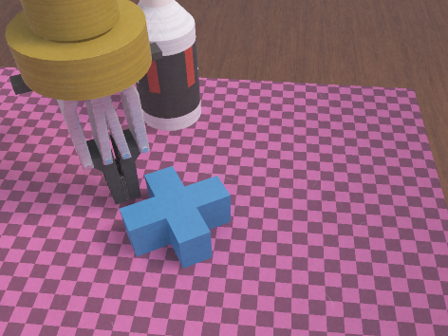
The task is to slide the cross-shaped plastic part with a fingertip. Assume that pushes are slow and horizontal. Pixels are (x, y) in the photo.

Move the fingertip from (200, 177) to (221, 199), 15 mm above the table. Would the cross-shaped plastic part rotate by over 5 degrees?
Yes
